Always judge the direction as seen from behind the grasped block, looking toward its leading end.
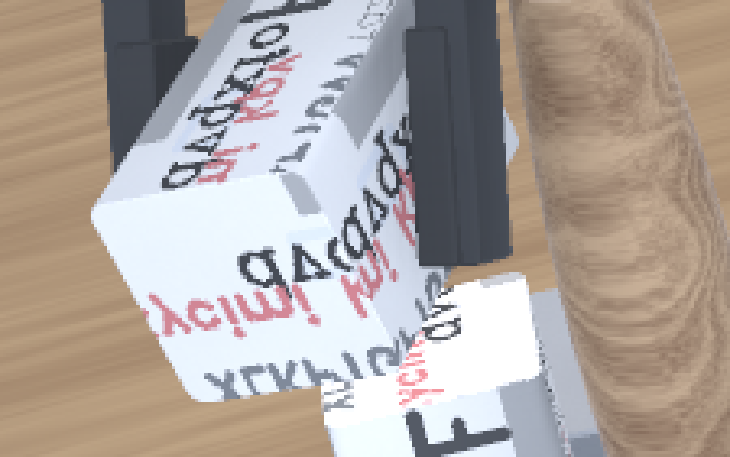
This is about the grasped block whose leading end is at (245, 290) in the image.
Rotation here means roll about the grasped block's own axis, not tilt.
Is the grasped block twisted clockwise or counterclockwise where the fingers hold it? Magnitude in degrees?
9 degrees clockwise
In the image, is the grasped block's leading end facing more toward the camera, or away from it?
Toward
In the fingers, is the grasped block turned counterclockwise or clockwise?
Clockwise
